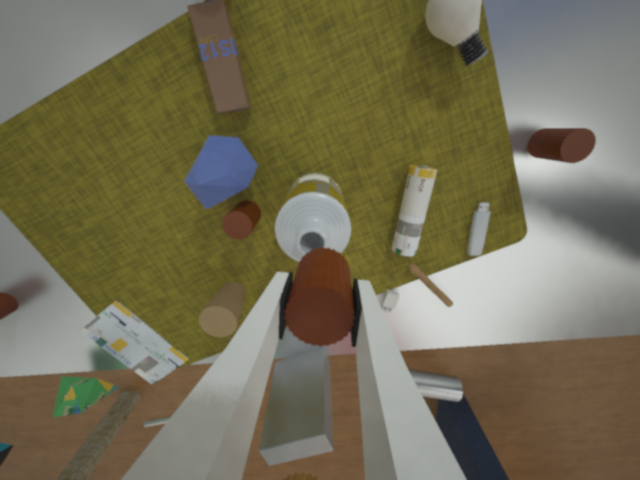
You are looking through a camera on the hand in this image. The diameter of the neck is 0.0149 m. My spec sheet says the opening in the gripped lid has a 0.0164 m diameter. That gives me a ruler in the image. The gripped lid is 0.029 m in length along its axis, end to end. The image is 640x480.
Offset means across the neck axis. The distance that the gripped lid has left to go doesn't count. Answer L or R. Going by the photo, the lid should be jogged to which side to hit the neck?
L
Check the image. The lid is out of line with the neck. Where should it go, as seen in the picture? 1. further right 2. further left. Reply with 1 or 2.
2
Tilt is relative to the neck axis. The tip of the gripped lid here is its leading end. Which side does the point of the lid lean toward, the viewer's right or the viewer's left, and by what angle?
The viewer's right, 3°
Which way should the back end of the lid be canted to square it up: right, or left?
It should be canted right.
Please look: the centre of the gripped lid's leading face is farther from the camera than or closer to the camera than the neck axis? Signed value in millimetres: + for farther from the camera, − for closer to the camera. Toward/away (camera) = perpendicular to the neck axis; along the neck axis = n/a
0
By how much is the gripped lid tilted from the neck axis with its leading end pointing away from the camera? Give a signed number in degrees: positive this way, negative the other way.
2
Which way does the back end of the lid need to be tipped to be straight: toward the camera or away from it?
The back end needs to be tipped away from the camera.
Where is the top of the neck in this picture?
(311, 243)
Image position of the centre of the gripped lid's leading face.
(323, 271)
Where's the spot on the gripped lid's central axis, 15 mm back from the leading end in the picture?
(321, 291)
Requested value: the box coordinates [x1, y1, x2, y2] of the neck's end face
[296, 229, 327, 257]
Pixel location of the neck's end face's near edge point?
(312, 229)
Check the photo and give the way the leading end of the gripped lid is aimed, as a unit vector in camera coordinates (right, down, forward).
[0.06, -0.33, 0.94]
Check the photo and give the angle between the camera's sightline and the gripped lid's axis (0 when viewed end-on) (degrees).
27
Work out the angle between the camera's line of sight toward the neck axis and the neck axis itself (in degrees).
23
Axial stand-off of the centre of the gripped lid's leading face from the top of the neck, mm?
27 mm
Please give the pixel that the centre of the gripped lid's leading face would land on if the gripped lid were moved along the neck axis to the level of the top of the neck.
(323, 243)
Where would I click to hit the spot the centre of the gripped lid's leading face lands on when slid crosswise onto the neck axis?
(309, 271)
